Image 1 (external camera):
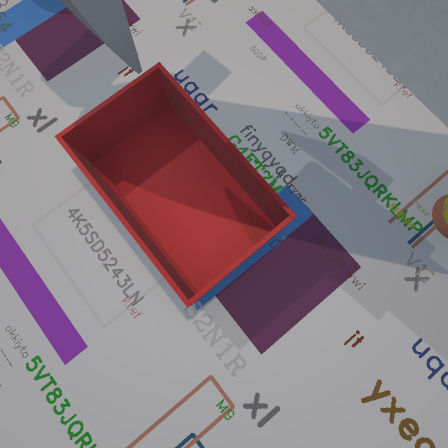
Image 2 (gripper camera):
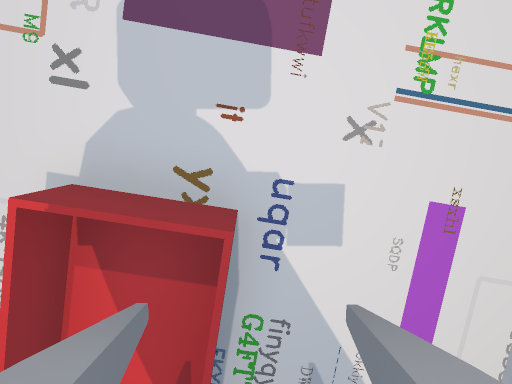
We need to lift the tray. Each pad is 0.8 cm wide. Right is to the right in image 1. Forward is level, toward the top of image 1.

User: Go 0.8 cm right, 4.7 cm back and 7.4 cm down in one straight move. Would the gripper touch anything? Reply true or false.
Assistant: false
